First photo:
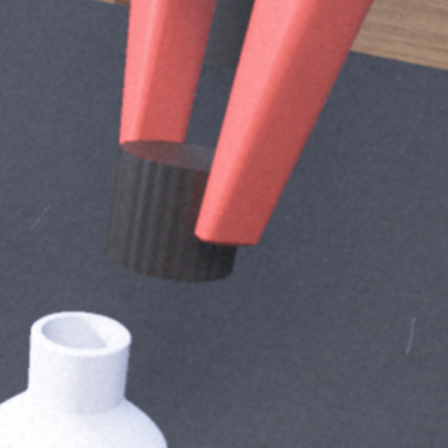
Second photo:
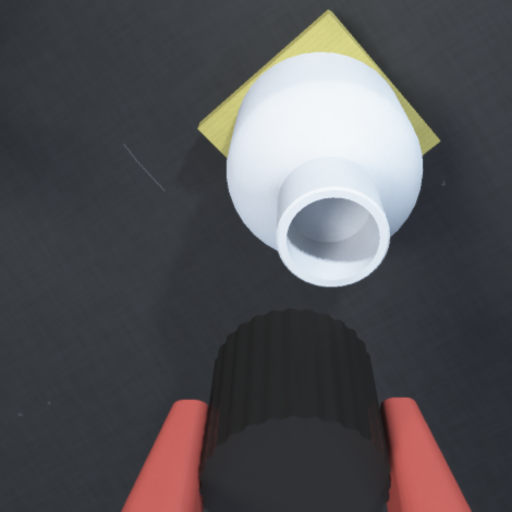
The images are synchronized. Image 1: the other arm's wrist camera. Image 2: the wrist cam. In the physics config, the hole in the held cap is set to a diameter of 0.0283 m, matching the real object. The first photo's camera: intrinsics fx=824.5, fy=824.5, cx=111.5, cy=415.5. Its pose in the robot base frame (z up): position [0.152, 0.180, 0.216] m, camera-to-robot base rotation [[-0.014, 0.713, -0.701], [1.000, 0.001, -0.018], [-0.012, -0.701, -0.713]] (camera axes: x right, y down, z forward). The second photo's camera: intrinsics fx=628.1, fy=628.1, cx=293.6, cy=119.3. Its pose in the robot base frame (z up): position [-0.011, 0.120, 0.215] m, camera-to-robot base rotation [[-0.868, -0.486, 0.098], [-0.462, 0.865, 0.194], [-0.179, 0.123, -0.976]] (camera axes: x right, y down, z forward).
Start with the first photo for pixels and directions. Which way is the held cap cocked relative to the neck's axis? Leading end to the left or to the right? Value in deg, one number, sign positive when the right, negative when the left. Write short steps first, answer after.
Leading end at [168, 259]
20 mm back along its center line: [182, 181]
If it were straight, that would be at [179, 181]
The difference has a component of 3.2 px to the right
At about 4.11 px/mm, that's 3.2 / 4.11 = 0.8 mm
Its tail end leans asin(0.8 / 20) = 2° that way, so its leading end points to the left
Answer: -2
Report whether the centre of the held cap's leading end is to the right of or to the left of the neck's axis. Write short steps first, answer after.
Leading end at [168, 259], neck at [81, 331]
Gap along the axis ≈ 22.2 mm
Pushed straight on, it lands at [158, 338]
Its miss has a component of 77.0 px to the right
Scale that way ≈ 3.72 px/mm
Offset = 77.0 / 3.72 = 20.7 mm
Answer: Right
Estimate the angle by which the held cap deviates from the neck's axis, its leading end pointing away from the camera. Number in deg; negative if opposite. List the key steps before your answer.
Leading end at [168, 259]
20 mm back along its center line: [182, 181]
If it were straight, that would be at [179, 181]
The difference has a component of 0.8 px further from the camera
At about 1.05 px/mm, that's 0.8 / 1.05 = 0.8 mm
Its tail end leans asin(0.8 / 20) = 2° that way, so its leading end points nearer to the camera
Answer: -2
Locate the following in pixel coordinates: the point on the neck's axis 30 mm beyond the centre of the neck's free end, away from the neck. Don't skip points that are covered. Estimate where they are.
[90, 222]
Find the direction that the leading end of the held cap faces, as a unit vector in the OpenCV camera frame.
[-0.13, 0.87, 0.47]
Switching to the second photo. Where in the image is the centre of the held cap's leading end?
[292, 372]
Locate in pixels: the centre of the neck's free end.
[333, 239]
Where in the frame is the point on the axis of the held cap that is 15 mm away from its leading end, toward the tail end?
[294, 432]
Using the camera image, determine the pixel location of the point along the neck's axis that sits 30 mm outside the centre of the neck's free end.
[343, 321]
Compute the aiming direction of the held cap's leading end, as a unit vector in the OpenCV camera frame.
[-0.02, -0.38, 0.92]
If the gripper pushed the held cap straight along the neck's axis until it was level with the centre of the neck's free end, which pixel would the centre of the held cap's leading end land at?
[292, 306]
